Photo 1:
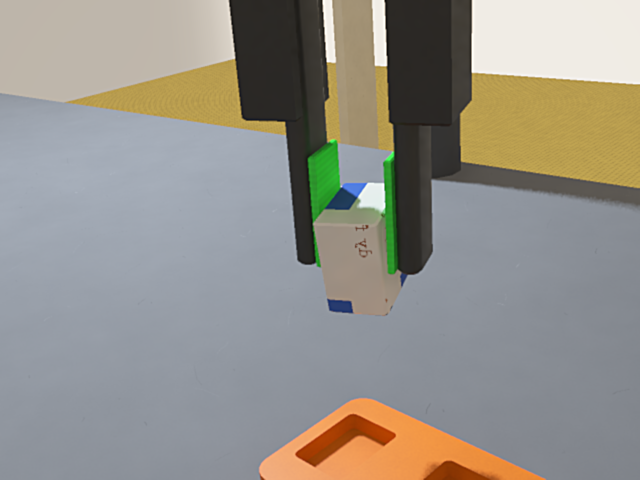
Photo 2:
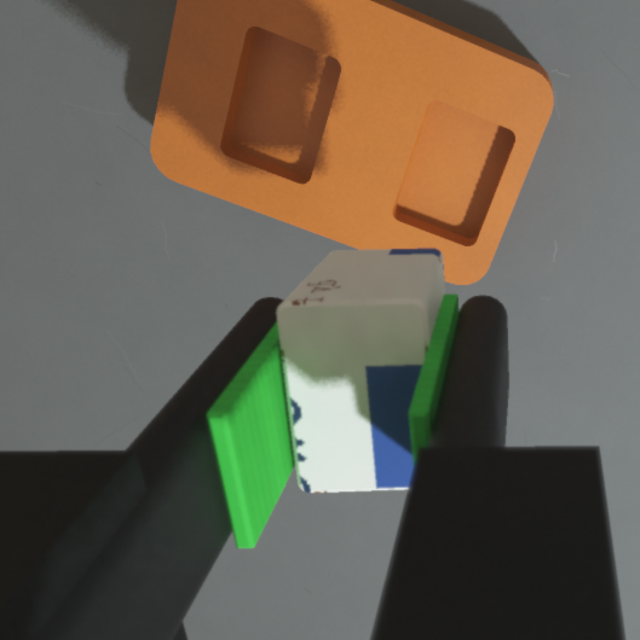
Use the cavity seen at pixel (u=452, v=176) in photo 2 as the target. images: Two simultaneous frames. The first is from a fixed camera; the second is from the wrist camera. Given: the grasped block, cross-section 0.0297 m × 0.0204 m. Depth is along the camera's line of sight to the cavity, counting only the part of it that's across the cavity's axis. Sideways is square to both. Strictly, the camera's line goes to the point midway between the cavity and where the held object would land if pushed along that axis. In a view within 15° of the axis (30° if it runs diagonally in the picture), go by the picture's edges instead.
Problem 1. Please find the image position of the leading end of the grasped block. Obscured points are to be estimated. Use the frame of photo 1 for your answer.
(371, 290)
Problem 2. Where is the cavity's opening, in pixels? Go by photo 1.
(346, 444)
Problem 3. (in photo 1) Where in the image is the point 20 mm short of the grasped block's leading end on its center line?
(363, 237)
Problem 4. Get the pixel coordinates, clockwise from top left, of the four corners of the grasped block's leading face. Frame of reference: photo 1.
(357, 266), (409, 269), (386, 316), (330, 311)
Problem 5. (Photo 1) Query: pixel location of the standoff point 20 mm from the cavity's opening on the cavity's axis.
(342, 395)
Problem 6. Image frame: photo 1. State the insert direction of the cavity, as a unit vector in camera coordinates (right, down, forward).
[0.07, 0.92, 0.39]
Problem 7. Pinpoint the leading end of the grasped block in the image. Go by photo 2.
(391, 327)
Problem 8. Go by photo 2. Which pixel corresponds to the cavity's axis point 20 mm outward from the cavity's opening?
(443, 198)
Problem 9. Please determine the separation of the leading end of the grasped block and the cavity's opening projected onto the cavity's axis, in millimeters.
52.9
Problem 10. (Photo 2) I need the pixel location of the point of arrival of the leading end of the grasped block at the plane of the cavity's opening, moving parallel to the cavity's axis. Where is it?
(429, 237)
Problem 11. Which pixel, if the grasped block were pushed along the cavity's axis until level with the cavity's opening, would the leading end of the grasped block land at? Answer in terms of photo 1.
(377, 422)
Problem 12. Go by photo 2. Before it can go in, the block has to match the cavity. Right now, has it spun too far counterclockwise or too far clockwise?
counterclockwise
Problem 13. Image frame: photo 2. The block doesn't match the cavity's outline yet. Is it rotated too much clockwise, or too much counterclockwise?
It's rotated too much counterclockwise.
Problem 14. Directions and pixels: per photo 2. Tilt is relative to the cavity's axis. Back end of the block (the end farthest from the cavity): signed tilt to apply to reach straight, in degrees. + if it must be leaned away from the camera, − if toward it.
7°
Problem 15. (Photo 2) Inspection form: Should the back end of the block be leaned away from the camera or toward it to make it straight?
The back end should be leaned 7° away from the camera.
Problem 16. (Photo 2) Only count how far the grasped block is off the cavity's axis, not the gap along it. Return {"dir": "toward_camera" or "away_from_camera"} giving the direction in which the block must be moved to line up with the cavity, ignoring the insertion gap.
{"dir": "toward_camera"}
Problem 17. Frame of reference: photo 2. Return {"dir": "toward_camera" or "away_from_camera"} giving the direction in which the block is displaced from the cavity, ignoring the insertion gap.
{"dir": "away_from_camera"}
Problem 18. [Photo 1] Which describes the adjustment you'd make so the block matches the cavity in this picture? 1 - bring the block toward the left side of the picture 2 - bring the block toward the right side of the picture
1
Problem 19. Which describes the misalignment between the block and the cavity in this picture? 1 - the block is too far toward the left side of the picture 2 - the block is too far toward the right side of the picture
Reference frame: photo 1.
2
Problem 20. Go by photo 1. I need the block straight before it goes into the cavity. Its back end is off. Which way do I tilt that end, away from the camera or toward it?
Away from the camera.
